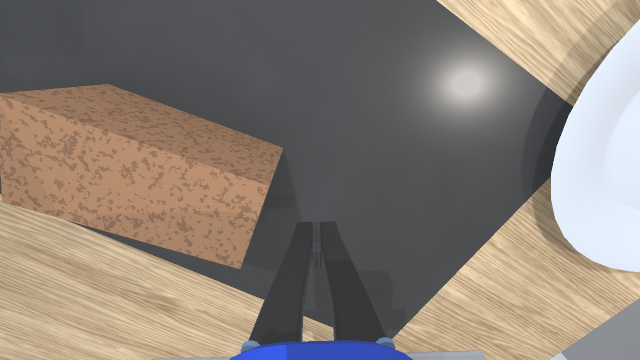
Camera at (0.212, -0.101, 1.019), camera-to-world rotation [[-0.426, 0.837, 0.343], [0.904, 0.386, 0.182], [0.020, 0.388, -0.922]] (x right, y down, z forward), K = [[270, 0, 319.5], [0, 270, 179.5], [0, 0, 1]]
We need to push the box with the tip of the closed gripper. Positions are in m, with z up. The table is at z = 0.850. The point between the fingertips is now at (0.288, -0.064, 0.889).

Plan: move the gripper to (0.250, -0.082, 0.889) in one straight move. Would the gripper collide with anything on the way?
No.

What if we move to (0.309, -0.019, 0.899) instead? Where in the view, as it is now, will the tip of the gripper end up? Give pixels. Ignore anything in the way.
(371, 293)
